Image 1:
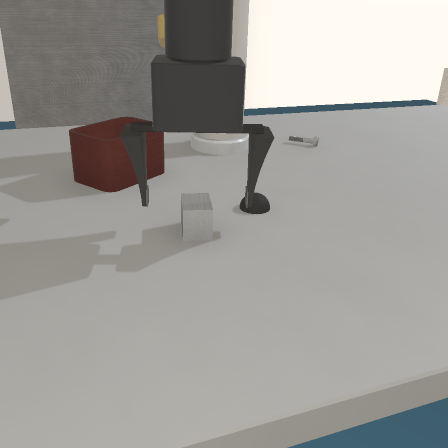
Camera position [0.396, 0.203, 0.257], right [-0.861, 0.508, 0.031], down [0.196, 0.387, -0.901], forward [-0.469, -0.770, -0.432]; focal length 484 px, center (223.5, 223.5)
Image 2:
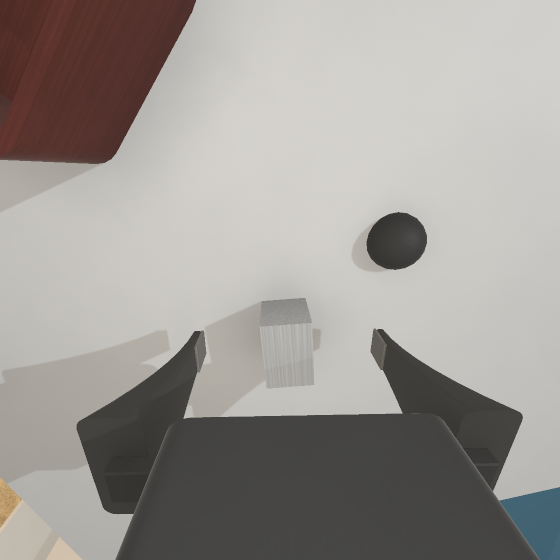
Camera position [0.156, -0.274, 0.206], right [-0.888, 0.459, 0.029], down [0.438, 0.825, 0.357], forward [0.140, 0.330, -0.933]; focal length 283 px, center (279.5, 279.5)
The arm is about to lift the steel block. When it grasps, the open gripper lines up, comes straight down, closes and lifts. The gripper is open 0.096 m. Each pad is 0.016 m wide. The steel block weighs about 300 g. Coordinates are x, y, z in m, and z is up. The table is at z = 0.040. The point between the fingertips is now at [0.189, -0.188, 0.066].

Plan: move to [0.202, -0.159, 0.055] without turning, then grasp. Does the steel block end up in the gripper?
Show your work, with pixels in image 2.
Open fingertips: [216, 374] and [363, 372]
Their height above the table: 0.015 m
Way in: clear.
The fingers overlap it by 0.017 m from their tips.
Width at the pads: 0.028 m
Once gripped, the pads press on it head-on.
Weight: about 300 g
Center of mass: [286, 341], 0.020 m horizontally from the middle of where it's gripped
The pads can hold that.
Answer: Yes

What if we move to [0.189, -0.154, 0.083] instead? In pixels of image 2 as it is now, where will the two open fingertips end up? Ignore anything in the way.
[232, 404] and [402, 401]

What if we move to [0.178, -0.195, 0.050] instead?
[221, 311] and [376, 310]

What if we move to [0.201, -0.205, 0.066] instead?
[171, 327] and [342, 325]

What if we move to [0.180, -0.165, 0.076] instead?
[238, 376] and [407, 374]
